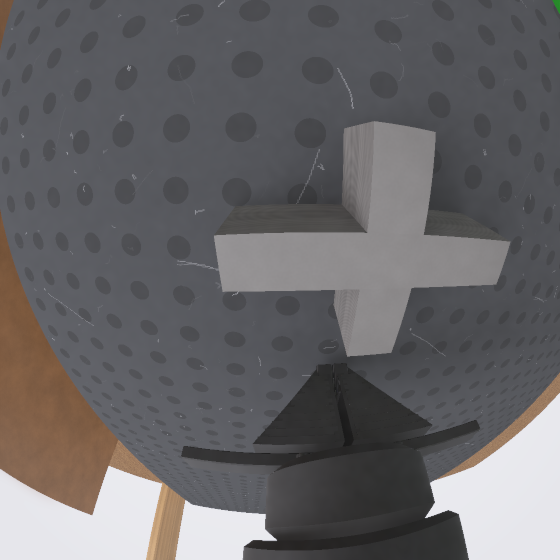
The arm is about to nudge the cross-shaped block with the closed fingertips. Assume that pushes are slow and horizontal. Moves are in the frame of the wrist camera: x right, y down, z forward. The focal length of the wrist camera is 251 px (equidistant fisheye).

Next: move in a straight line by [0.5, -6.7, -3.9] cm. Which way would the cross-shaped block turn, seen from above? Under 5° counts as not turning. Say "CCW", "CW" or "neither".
neither

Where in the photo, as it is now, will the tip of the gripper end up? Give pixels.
[368, 226]

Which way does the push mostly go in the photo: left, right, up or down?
up

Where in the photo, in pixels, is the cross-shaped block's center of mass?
[374, 241]

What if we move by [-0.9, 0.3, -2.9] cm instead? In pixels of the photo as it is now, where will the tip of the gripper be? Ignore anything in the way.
[322, 403]

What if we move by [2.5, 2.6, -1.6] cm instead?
[380, 424]
